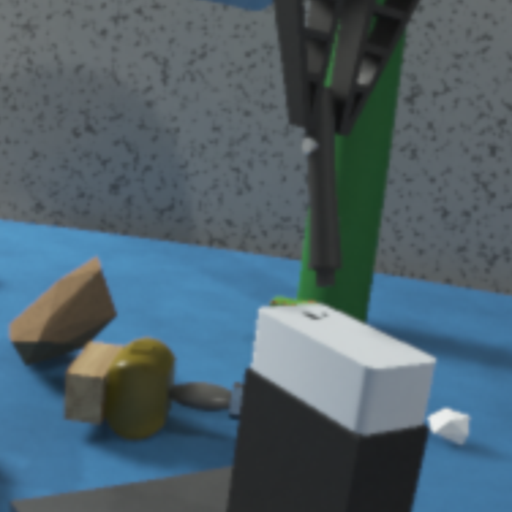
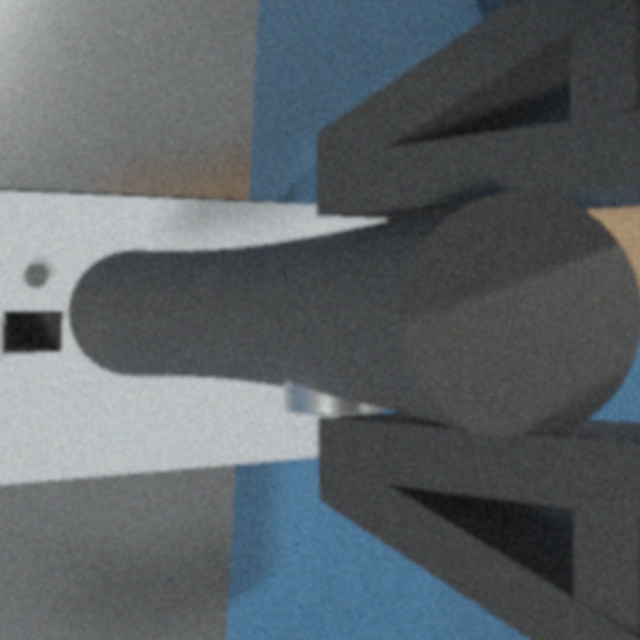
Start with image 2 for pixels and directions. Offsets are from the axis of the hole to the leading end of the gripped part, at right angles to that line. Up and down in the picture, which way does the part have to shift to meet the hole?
Down

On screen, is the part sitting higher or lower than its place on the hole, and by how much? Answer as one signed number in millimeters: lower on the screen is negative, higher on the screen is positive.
+2.4 mm

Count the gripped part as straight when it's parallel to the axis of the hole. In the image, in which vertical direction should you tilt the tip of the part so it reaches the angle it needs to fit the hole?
Up

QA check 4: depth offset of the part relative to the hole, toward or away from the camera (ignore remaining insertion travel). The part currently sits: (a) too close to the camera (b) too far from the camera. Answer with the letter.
b

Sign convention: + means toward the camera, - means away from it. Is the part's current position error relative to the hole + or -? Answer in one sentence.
The error is -.

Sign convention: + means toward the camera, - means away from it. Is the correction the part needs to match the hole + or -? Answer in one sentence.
The correction is +.

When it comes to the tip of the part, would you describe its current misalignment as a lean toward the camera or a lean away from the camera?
Away

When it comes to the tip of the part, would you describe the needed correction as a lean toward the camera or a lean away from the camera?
Toward
